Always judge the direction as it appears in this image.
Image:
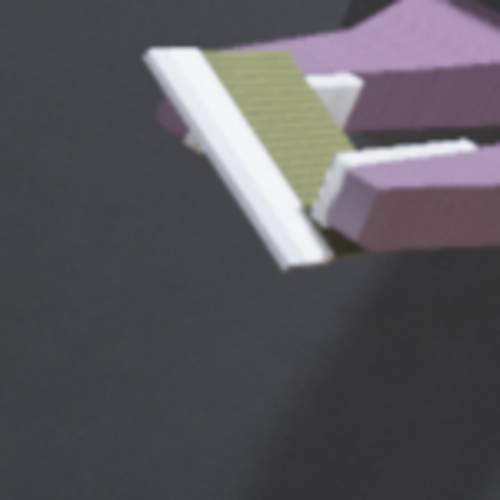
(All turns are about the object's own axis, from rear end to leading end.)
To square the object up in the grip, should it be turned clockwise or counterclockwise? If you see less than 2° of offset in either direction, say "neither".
Counterclockwise

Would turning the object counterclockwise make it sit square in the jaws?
Yes

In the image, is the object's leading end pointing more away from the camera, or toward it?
Toward
